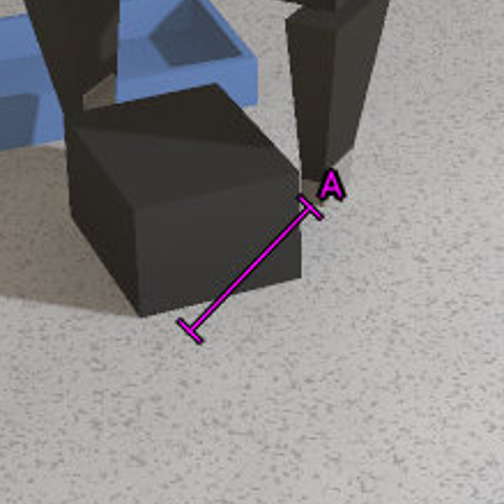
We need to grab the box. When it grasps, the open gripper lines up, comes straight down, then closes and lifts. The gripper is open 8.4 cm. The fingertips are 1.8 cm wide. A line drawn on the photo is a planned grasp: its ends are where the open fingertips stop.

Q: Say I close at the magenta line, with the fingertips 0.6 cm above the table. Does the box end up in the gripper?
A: No
